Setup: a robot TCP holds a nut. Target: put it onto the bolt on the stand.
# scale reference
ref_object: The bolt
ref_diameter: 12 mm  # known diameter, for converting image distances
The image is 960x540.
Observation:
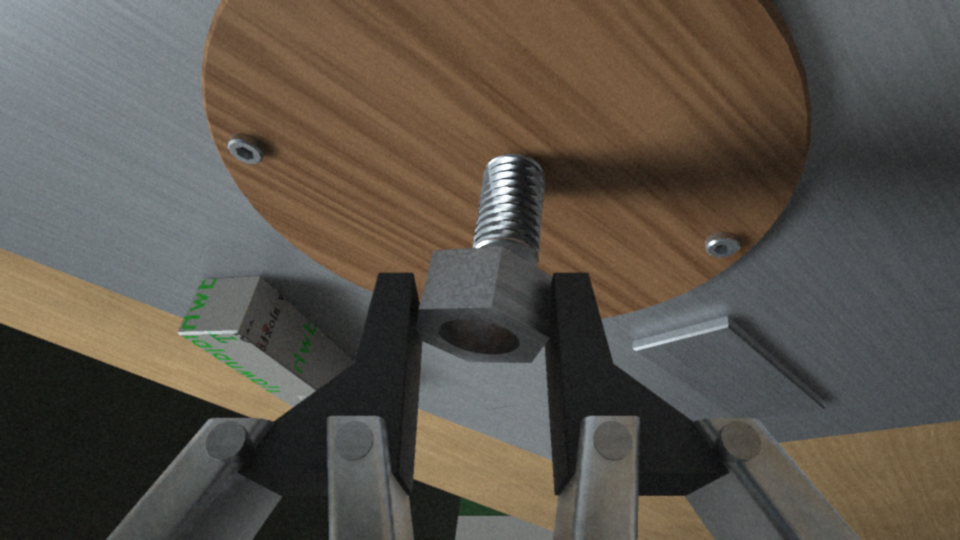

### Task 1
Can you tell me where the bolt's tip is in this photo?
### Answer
(504, 259)
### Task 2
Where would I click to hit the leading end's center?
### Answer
(489, 279)
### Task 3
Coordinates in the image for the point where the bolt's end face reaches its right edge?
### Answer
(537, 264)
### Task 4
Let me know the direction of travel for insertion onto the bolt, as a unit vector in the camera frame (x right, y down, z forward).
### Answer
[0.12, -0.84, 0.54]
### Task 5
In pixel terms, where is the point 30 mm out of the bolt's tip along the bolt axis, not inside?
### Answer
(484, 431)
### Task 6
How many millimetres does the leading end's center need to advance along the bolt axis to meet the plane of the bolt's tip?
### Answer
7 mm
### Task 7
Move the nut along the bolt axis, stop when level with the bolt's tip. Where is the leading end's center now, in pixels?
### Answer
(493, 245)
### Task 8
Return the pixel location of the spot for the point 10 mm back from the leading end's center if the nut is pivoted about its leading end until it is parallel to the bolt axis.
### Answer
(481, 335)
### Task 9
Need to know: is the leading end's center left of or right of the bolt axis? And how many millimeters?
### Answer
Left, 2 mm
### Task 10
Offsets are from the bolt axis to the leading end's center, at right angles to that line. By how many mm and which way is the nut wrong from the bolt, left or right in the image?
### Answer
2 mm left
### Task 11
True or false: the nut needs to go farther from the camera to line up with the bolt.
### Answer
True
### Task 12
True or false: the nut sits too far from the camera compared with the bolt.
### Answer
False
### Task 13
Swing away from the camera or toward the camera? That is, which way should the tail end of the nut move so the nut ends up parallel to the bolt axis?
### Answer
Toward
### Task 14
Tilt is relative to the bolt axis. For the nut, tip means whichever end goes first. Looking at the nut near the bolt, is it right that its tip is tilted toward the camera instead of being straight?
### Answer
Yes
